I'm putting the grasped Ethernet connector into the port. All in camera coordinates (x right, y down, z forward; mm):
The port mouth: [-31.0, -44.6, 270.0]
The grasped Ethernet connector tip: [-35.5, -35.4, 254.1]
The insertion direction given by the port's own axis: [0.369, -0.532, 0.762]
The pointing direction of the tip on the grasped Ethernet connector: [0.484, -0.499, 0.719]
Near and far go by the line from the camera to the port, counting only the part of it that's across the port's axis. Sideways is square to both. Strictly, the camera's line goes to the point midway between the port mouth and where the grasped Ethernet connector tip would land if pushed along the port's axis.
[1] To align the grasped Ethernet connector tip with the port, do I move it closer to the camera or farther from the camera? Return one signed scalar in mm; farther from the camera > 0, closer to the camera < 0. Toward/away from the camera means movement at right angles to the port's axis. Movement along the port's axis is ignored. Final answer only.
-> 2.9
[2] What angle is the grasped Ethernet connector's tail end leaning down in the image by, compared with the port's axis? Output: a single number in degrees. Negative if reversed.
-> -5
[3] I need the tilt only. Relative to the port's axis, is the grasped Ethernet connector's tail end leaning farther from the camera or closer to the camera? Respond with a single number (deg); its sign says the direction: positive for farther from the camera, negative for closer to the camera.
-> 5
